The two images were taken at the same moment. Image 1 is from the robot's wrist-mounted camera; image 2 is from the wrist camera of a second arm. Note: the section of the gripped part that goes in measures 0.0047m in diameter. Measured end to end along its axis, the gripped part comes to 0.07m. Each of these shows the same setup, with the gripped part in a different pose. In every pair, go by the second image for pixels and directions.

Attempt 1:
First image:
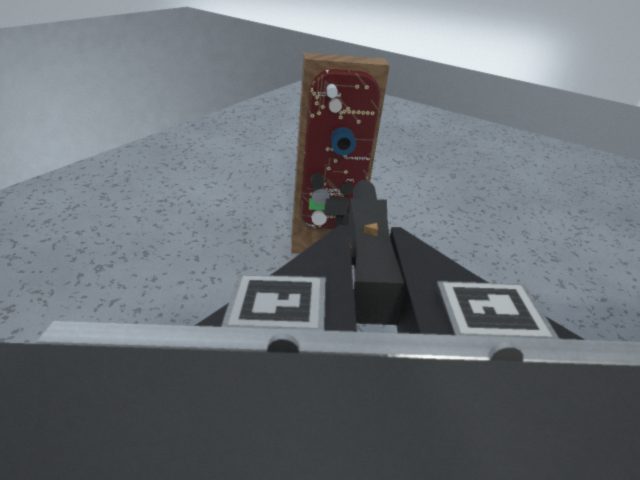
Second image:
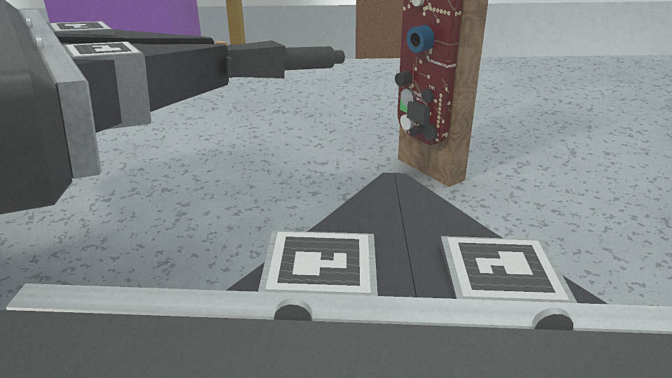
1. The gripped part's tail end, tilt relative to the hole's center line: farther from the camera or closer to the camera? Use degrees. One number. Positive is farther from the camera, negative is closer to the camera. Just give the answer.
+4
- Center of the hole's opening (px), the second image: (415, 40)

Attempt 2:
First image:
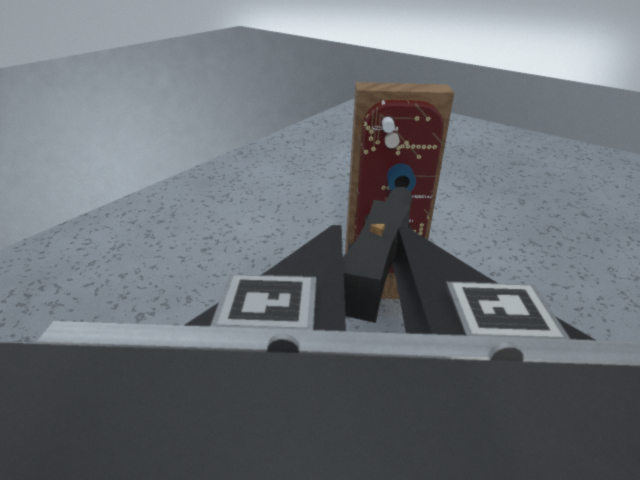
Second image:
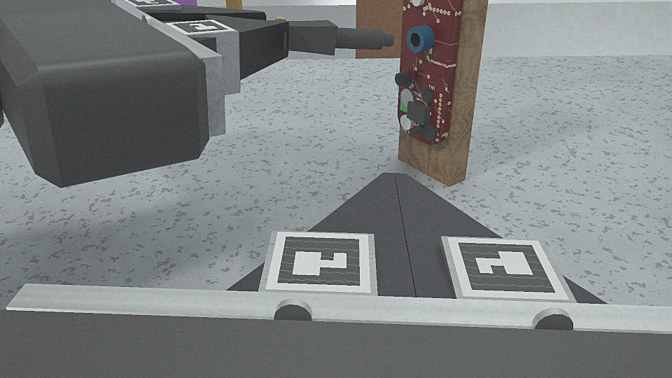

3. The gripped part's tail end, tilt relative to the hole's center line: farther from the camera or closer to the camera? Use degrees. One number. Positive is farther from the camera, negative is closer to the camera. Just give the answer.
+13
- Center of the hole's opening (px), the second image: (415, 40)

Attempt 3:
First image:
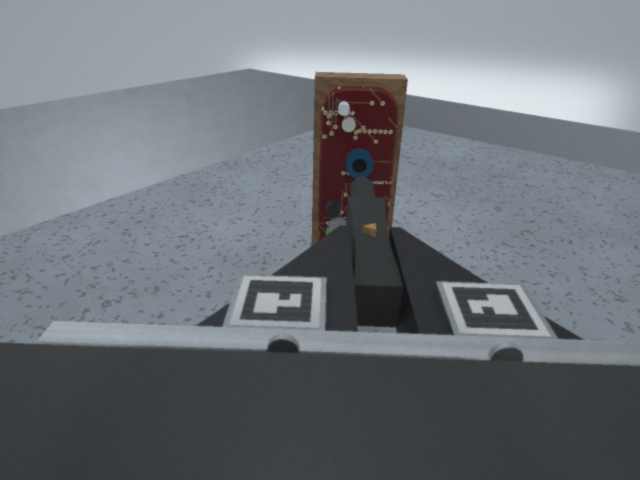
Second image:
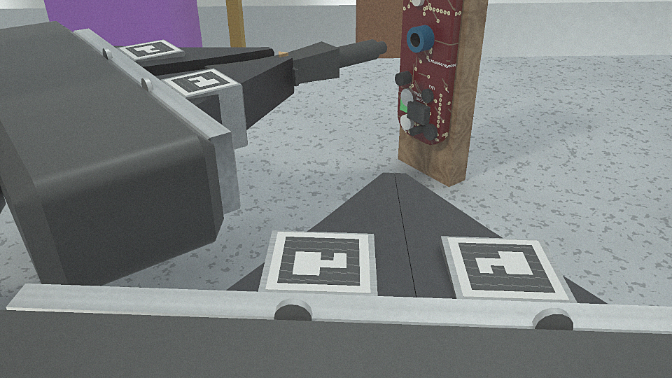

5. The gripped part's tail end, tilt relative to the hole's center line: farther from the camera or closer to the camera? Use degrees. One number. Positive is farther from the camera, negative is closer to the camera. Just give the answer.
0
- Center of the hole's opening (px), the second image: (415, 40)

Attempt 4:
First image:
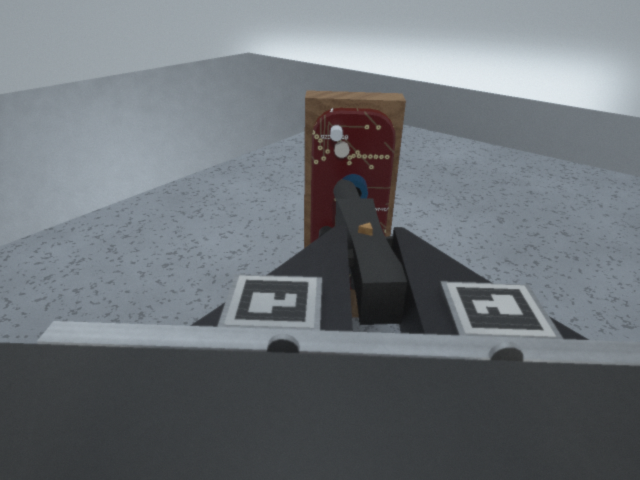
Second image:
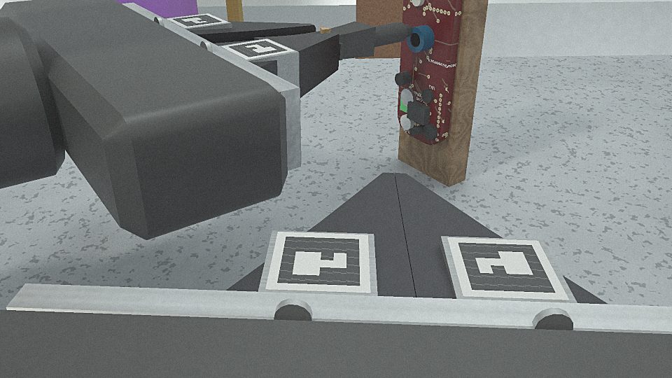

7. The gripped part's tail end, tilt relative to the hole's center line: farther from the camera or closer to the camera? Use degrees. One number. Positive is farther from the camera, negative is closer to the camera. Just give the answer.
-7
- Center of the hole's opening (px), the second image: (415, 40)

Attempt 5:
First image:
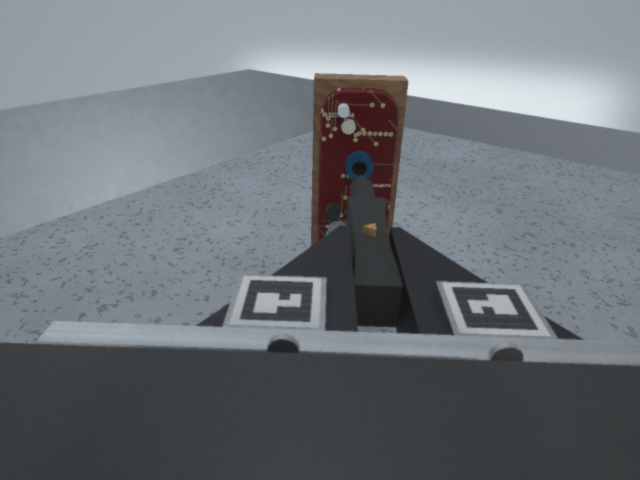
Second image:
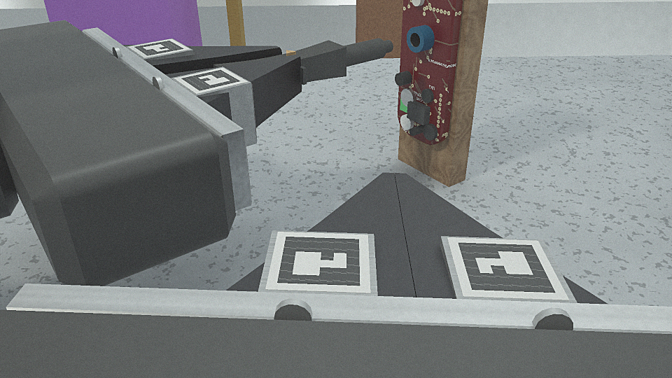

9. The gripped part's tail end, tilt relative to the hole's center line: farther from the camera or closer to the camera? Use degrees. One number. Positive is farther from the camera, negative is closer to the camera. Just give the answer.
0
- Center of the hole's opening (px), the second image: (415, 40)
